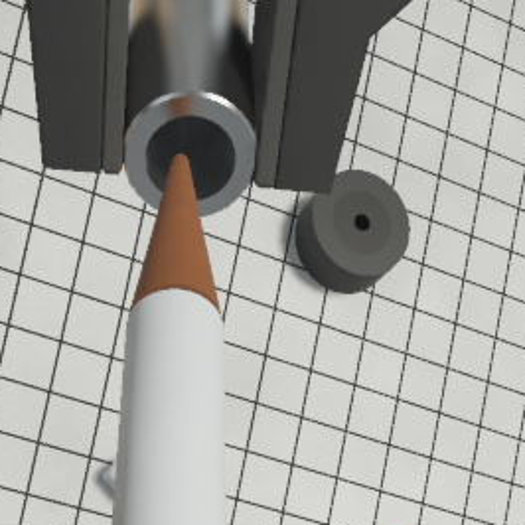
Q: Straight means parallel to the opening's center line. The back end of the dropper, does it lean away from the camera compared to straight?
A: No

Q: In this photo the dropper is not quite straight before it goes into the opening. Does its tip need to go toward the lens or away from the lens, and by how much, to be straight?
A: Toward the lens, 3.6°

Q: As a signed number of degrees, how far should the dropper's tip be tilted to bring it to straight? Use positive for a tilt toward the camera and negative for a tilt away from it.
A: +3.6°

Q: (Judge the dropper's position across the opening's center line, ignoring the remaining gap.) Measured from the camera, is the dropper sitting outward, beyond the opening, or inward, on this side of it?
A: Inward

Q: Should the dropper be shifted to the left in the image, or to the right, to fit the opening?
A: It should be shifted to the right.

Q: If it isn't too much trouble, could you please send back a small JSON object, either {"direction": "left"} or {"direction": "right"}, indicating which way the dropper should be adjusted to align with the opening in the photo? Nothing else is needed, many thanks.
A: {"direction": "right"}
